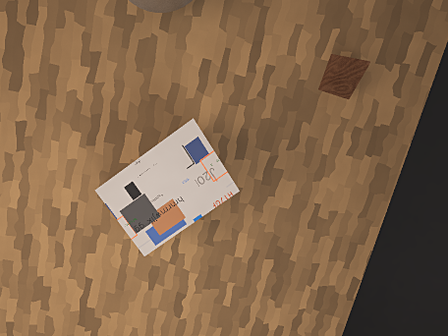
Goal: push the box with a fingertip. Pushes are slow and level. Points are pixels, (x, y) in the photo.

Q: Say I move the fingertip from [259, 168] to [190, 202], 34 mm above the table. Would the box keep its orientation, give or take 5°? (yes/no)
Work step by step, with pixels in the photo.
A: In the photo, it goes mostly left.
The center of mass is at [165, 188].
The push's line passes below the center of mass.
Pushing left, below the center of mass, turns it clockwise.
Answer: no
